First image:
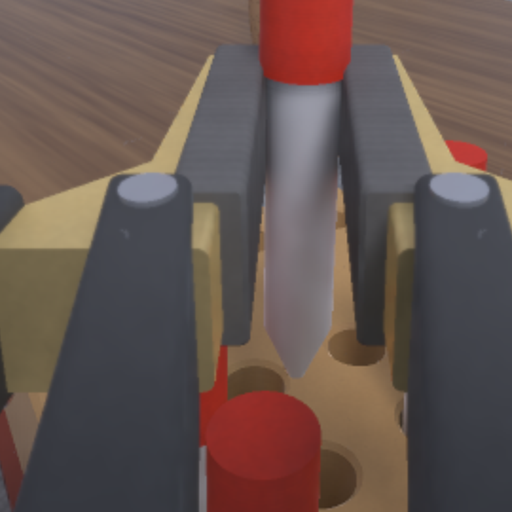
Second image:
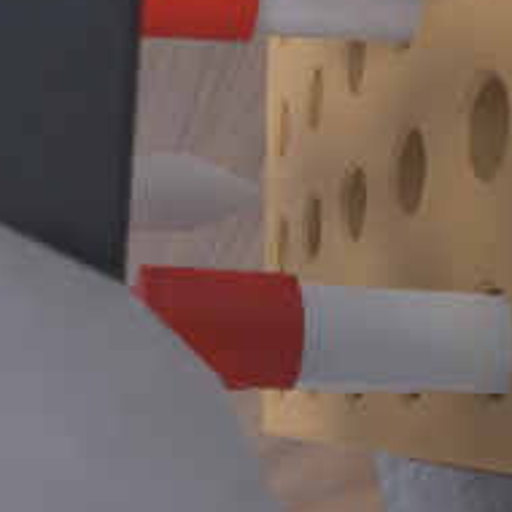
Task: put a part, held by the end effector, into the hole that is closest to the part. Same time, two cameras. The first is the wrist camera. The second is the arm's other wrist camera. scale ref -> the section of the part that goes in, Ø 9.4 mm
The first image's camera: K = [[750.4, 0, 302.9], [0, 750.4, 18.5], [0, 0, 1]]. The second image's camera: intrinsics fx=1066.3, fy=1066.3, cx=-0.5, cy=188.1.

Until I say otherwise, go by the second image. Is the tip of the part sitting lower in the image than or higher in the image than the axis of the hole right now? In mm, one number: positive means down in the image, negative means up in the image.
3.9
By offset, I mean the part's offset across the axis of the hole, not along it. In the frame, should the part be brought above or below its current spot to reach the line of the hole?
Above
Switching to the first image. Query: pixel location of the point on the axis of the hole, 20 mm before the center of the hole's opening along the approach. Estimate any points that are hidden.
(325, 353)
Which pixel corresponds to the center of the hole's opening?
(320, 472)
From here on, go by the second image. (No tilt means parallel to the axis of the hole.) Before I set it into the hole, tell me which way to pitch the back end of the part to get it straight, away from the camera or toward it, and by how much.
Away from the camera by 3°
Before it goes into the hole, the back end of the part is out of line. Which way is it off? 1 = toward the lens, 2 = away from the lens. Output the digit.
1
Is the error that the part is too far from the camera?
Yes
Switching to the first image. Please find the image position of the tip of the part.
(296, 372)
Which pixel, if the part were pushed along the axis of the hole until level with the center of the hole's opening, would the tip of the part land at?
(293, 473)
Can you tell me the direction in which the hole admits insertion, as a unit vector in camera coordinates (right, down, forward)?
[-0.02, 0.97, 0.23]
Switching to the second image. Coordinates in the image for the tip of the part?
(258, 196)
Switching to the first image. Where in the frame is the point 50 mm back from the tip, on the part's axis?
(305, 31)
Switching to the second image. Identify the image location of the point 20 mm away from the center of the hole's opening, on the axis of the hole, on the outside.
(237, 163)
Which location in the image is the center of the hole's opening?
(406, 172)
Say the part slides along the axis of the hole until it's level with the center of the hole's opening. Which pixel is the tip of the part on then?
(401, 204)
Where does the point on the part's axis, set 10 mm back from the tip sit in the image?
(175, 193)
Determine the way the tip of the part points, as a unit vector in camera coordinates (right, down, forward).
[1.00, 0.04, 0.01]
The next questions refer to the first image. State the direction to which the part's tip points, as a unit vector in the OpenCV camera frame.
[-0.03, 0.96, 0.28]
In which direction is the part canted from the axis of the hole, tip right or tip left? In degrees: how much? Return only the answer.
0°
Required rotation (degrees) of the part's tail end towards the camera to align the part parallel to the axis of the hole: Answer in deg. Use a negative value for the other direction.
-3
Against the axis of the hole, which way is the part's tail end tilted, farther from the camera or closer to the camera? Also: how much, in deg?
closer, 3°
